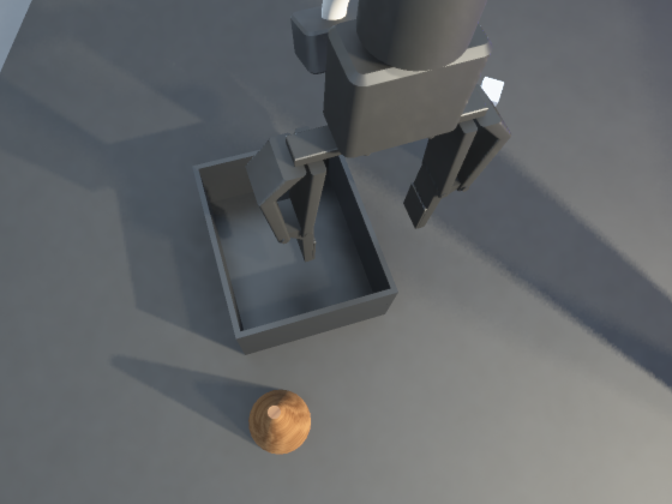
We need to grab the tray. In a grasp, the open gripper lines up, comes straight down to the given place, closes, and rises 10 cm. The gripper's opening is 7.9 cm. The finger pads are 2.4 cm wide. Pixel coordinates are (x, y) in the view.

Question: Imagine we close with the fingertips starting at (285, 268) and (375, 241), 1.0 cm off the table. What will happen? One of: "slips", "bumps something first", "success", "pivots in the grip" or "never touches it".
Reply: success
